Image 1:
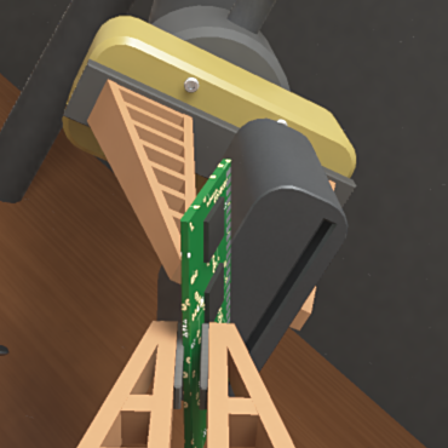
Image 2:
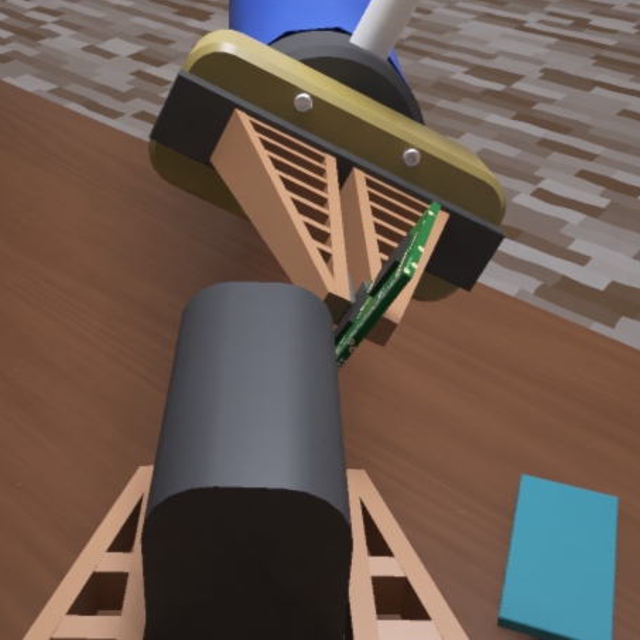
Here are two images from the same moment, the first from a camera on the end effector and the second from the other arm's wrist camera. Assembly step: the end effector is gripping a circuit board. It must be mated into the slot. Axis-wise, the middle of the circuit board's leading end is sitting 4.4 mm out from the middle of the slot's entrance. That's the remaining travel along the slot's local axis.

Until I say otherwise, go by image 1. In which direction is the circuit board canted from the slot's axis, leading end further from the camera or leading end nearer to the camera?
further
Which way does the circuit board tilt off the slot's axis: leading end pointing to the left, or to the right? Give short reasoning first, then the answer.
Leading end at [226, 272]
30 mm back along its center line: [187, 354]
If it were straight, that would be at [240, 367]
The difference has a component of 49.6 px to the left
At about 5.76 px/mm, that's 49.6 / 5.76 = 8.6 mm
Its tail end leans asin(8.6 / 30) = 17° that way, so its leading end points to the right
Final answer: right
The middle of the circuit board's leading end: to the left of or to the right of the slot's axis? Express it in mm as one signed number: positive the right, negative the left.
-7.8
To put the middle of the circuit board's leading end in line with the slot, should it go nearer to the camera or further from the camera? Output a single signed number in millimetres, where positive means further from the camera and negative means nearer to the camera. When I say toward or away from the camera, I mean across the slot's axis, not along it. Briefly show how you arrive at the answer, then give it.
Image 1: leading end at [226, 272], slot at [270, 314]
Image 2: leading end at [319, 387], slot at [218, 441]
Let g be the gap along the axis, d the offset away from image 1's camera, and s the offset to the right in image 1
s ≈ -7.8 mm
In image 1 it looks -10.3 mm out along the axis: 0.6 g + 0.8 d + 0.03 s = -10.3
In image 2 it looks 9.7 mm out along the axis: 0.67 g - 0.62 d + 0.4 s = 9.7
Solving: g = 4.4 mm, d = -15.9 mm
Final answer: 15.9
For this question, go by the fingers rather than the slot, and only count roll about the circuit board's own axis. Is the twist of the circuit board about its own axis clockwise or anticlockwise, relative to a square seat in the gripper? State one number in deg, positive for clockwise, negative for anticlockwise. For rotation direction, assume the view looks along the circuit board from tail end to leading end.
-3
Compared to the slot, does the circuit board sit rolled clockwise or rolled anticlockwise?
anticlockwise
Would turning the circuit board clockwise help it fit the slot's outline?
Yes.
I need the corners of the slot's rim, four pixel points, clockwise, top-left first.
[324, 222], [332, 225], [222, 398], [214, 395]
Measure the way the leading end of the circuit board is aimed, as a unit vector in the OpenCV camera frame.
[0.24, -0.29, 0.93]
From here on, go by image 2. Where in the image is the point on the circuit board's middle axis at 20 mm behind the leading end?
[348, 328]
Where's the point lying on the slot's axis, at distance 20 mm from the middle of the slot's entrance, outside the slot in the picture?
[226, 365]
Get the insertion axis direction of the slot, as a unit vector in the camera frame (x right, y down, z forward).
[-0.01, 0.47, -0.88]
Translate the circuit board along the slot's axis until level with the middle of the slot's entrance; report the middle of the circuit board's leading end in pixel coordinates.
[320, 405]
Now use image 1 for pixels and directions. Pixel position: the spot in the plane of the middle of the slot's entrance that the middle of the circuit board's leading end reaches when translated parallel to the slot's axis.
[225, 261]
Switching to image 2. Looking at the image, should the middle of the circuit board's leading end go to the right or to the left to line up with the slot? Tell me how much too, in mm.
15.9 mm left
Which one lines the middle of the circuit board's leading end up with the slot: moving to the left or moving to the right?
left
